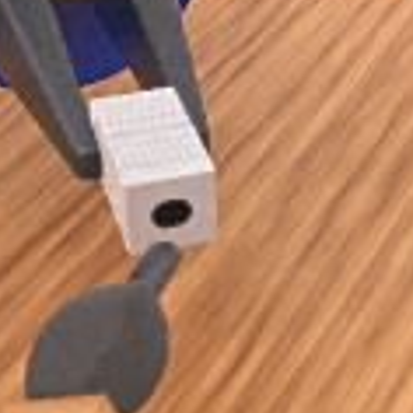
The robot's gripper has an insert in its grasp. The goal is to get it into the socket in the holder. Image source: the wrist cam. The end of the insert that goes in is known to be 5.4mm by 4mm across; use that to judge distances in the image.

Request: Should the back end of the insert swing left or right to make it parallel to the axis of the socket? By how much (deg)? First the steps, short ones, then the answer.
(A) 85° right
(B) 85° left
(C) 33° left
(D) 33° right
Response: Tip at [164, 253]
30 mm back along its center line: [76, 394]
If it were straight, that would be at [224, 397]
The difference has a component of 134.7 px left
At about 8.32 px/mm, that's 134.7 / 8.32 = 16.2 mm
Its back end leans asin(16.2 / 30) = 33° that way, so its tip points right
Answer: D
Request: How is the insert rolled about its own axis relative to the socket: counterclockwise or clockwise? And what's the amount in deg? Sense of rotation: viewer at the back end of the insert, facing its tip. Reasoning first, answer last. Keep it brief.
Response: Across its tip, its midline runs from [159, 241] to [170, 265]
Matched to the socket, that would run from [164, 241] to [165, 265]
So it's rolled about 21° counterclockwise
Answer: 21° counterclockwise
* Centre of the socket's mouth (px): [171, 213]
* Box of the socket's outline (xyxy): [151, 198, 192, 228]
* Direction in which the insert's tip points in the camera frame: [0.33, -0.68, 0.65]
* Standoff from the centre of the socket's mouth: 7.0 mm
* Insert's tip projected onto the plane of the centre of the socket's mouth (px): [153, 225]
